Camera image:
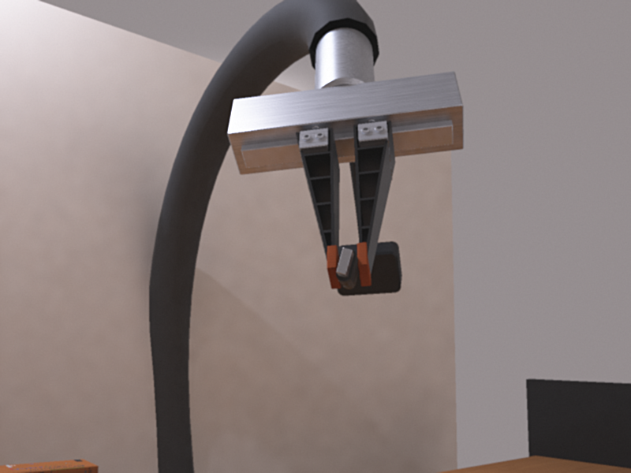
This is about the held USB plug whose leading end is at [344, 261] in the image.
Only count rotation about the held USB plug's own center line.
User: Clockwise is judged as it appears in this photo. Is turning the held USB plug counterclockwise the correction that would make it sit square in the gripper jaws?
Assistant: Yes
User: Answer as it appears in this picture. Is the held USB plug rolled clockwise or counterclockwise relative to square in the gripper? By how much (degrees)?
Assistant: Clockwise, 20°
